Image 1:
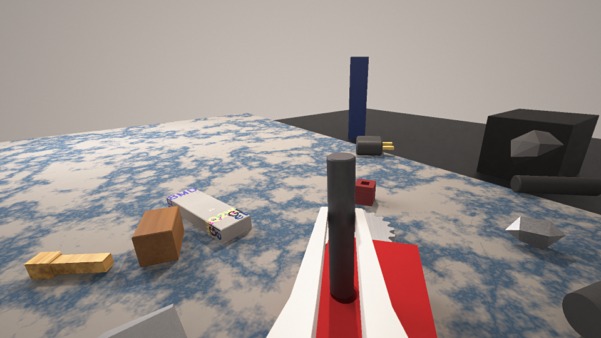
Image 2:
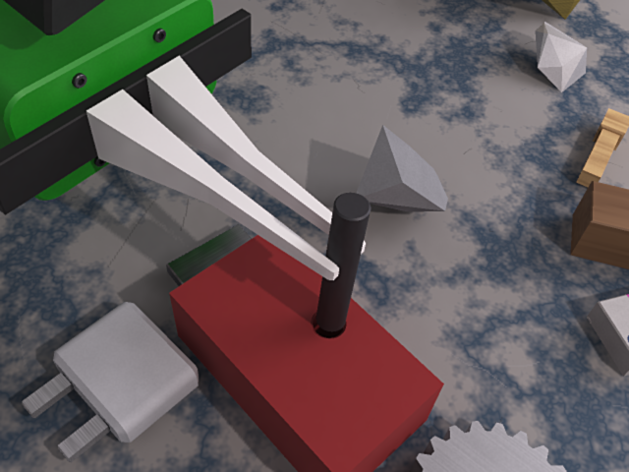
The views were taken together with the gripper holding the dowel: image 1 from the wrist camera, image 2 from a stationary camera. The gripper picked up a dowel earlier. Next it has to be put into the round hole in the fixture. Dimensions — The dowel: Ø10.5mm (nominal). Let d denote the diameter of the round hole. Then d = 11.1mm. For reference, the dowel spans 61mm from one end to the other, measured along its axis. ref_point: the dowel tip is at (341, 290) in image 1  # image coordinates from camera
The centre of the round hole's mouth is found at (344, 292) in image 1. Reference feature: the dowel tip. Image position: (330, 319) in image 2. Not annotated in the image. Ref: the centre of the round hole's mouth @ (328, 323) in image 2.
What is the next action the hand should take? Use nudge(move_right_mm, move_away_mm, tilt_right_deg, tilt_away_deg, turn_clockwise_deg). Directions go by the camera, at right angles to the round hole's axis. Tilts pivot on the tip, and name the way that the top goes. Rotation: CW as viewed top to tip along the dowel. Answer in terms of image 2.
nudge(-0.6, -1.0, -1, -1, 0)
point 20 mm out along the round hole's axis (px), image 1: (345, 254)
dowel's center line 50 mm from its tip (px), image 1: (341, 184)
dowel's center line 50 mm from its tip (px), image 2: (347, 230)
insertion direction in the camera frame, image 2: [-0.06, 0.61, 0.79]
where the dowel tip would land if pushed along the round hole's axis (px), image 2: (330, 321)
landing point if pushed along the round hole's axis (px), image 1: (341, 292)
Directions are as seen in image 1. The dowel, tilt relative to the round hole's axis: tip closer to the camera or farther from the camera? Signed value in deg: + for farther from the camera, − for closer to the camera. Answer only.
-1
